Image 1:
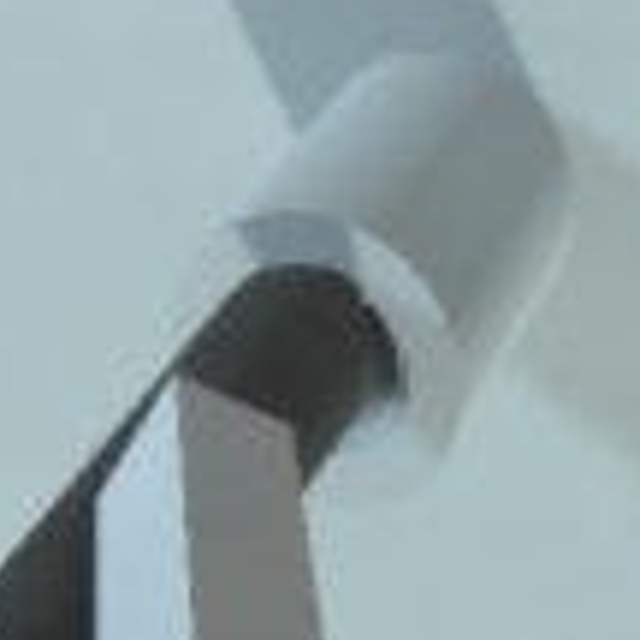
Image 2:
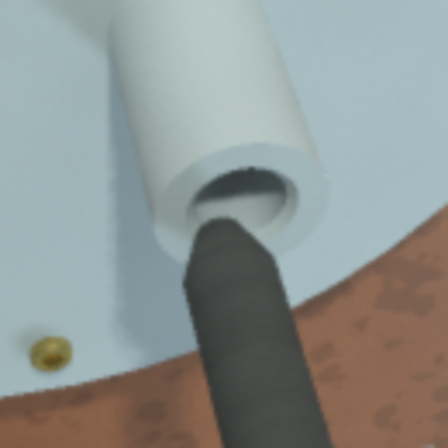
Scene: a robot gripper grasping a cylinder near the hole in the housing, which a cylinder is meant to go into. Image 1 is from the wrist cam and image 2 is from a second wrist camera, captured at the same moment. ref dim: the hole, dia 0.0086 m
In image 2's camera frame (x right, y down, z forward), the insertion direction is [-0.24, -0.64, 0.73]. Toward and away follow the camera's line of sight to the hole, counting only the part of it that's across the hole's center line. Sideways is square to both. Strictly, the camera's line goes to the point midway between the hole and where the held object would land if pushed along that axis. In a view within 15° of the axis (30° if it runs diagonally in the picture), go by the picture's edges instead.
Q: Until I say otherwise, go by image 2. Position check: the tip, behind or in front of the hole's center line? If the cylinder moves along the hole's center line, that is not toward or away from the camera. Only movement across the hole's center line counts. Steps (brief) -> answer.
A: Image 2: tip at (218, 233), hole at (242, 209)
Image 1: tip at (328, 306), hole at (315, 359)
Let g be the gap along the axis, d the offset away from image 2's camera, and s the offset to the right in image 2
s ≈ -2.6 mm
In image 2 it looks 1.4 mm out along the axis: 0.75 g + 0.67 d + 0.01 s = 1.4
In image 1 it looks -1.0 mm across the axis (right is positive): -0.95 d - 0.31 s = -1.0
Solving: g = 0.2 mm, d = 1.9 mm
Final answer: Behind
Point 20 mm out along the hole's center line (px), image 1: (180, 544)
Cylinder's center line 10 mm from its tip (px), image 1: (266, 388)
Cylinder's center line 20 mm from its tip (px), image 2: (269, 417)
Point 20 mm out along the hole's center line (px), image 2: (298, 390)
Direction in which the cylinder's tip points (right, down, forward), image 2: [-0.23, -0.64, 0.73]
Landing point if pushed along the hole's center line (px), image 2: (218, 232)
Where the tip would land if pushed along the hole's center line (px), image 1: (329, 304)
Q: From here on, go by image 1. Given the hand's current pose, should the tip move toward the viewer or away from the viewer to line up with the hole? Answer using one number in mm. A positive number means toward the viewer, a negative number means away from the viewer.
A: -3.1
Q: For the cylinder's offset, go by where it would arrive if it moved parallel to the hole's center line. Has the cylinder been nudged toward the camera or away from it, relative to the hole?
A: Toward it
